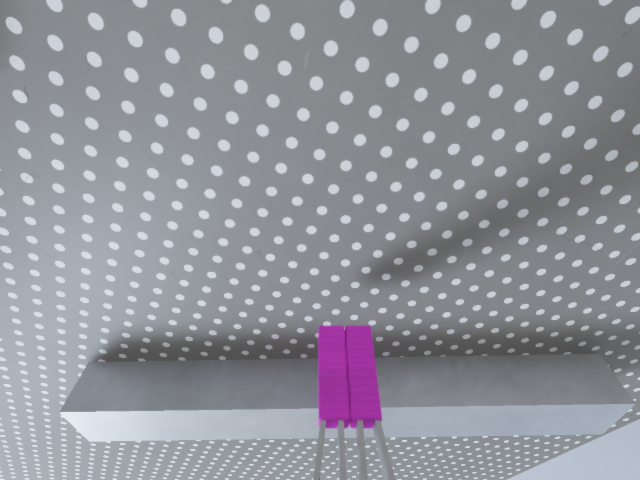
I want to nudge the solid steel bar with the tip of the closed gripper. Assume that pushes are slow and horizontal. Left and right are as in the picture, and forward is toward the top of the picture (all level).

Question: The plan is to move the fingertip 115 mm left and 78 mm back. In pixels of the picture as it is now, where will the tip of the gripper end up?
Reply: (122, 423)

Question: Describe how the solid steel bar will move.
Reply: It slides, and turns counterclockwise by about 10° (seen from above).

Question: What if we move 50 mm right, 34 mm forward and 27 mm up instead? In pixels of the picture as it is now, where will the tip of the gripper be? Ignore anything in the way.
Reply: (540, 335)

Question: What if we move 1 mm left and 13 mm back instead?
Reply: (341, 350)

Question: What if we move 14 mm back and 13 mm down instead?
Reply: (341, 325)

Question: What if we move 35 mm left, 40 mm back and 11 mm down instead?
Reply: (268, 363)
